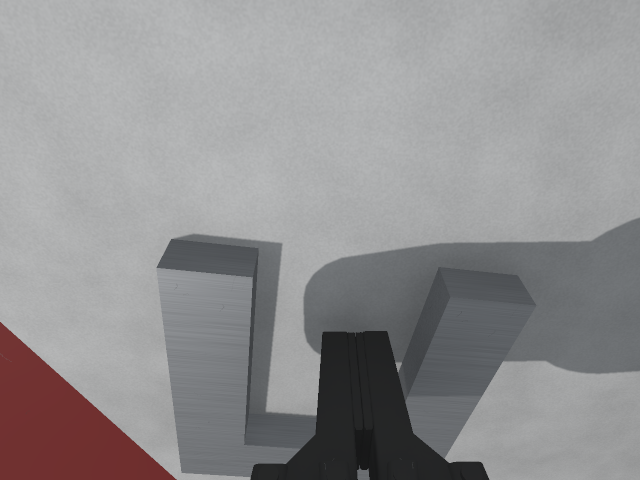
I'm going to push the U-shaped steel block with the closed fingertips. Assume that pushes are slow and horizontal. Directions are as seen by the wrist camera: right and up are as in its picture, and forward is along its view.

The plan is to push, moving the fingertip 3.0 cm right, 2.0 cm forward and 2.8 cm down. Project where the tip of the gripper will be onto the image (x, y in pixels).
[428, 414]

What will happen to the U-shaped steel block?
It slides, and turns clockwise by about 20° (seen from above).
